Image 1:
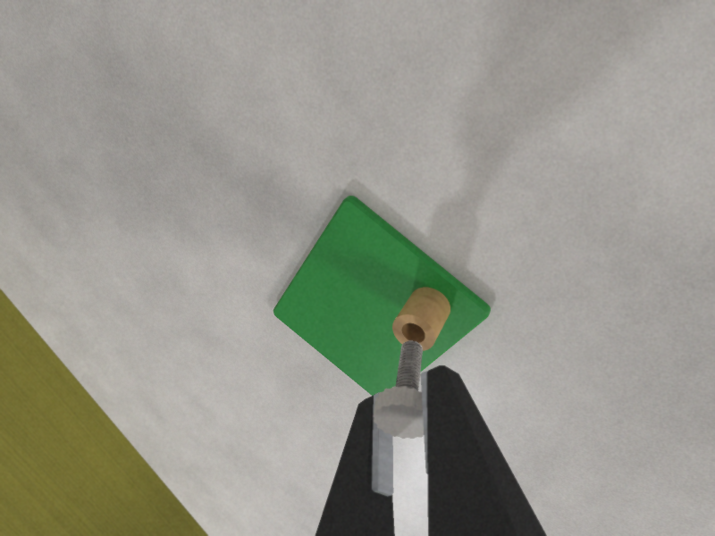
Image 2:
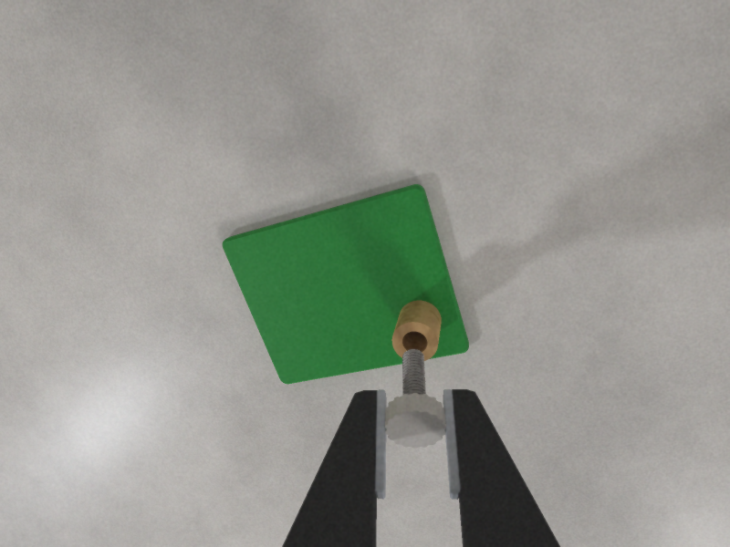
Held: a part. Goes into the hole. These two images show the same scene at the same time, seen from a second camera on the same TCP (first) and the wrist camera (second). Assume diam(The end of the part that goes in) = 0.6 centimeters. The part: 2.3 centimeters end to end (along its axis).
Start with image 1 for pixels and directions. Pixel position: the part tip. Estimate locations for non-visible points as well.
(412, 347)

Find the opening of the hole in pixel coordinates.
(413, 333)

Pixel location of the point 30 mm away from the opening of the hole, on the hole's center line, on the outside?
(367, 411)

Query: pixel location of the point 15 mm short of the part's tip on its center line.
(406, 392)

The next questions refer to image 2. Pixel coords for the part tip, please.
(413, 356)

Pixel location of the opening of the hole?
(414, 342)

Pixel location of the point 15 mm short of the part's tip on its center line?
(414, 400)

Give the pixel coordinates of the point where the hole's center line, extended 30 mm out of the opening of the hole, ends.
(399, 409)

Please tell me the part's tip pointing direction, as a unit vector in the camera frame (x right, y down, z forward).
[0.05, -0.60, 0.80]

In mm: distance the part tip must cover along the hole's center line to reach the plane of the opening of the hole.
4.2 mm

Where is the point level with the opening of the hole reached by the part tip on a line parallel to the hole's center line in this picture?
(414, 348)

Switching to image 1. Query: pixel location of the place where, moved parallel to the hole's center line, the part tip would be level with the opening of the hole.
(417, 338)

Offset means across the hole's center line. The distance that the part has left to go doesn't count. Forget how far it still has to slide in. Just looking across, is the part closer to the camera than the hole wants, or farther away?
farther away

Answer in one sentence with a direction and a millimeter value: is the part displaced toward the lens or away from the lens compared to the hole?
It is displaced 0.9 mm away from the lens.

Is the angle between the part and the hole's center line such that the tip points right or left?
Left

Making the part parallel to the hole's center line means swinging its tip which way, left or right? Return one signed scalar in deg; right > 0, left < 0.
+17

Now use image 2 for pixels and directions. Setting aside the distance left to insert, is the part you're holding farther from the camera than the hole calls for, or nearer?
Farther
